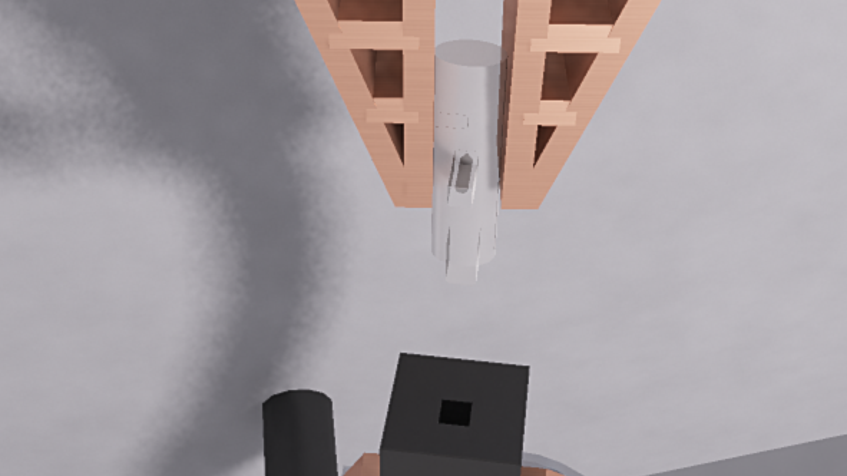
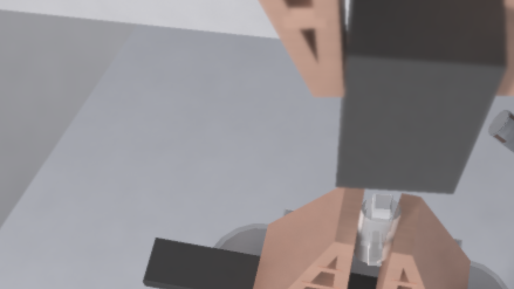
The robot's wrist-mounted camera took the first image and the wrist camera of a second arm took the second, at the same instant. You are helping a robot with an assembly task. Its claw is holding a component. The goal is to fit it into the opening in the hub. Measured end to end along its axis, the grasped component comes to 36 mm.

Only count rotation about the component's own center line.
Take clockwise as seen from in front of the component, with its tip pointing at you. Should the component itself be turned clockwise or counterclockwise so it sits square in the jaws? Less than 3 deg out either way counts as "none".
Clockwise

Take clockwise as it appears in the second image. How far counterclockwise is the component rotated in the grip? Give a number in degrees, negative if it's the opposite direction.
7

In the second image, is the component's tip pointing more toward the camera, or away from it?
Toward
